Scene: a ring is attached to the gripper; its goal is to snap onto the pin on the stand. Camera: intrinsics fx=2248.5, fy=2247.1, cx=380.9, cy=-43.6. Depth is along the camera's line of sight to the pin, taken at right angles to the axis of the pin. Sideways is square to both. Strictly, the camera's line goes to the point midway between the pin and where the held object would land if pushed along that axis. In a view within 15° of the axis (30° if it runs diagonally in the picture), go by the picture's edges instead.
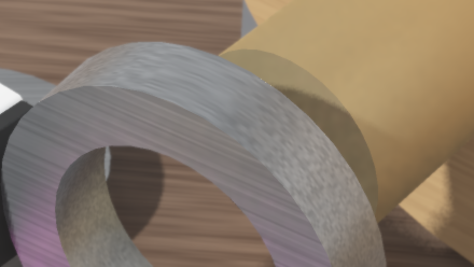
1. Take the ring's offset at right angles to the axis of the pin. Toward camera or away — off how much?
1.7 mm toward the camera.
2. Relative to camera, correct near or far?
Far
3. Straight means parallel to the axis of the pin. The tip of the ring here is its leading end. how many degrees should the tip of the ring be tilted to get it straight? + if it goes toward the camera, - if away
+3°
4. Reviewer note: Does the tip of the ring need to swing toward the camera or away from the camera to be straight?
The tip needs to swing 3° toward the camera.
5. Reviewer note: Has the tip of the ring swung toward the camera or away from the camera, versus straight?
The tip has swung 3° away from the camera.
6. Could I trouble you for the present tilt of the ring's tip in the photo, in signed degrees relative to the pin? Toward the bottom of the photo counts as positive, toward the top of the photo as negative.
-5°
